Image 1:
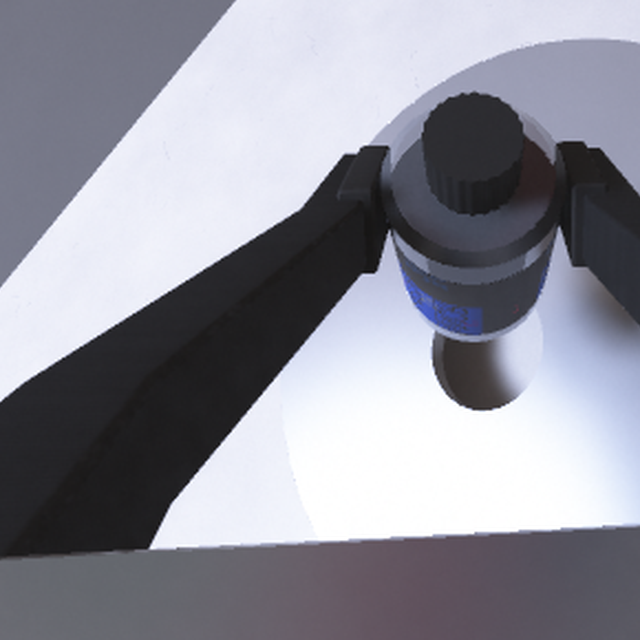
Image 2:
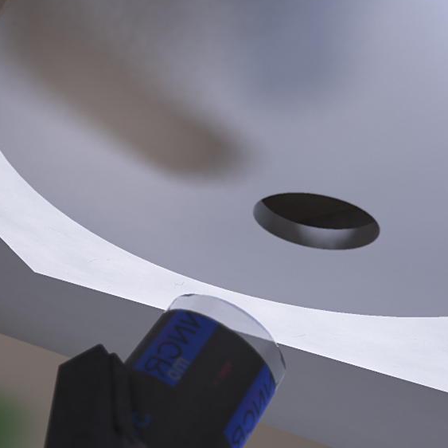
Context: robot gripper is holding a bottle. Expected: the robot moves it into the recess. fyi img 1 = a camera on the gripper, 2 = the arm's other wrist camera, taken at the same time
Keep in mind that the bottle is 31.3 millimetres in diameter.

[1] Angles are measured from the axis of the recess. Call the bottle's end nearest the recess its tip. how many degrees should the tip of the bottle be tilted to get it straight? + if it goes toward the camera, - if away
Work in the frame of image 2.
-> +18°

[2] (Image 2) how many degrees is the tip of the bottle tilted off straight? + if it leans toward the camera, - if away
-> -18°

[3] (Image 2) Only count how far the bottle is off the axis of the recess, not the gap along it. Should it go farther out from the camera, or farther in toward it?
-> Farther out from the camera, 7.2 mm.

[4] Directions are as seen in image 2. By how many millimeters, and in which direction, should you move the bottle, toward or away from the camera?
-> 7.2 mm away from the camera

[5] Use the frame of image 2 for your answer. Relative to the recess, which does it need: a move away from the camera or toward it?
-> away

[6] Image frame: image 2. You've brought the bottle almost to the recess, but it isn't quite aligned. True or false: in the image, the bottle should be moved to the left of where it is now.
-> False

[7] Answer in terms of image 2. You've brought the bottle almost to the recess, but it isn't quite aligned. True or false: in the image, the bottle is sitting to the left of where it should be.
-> True

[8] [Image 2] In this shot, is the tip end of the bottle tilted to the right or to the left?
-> It's tilted to the right.

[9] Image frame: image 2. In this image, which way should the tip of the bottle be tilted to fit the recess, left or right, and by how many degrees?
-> Left, 15 degrees

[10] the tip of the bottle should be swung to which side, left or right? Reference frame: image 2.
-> left
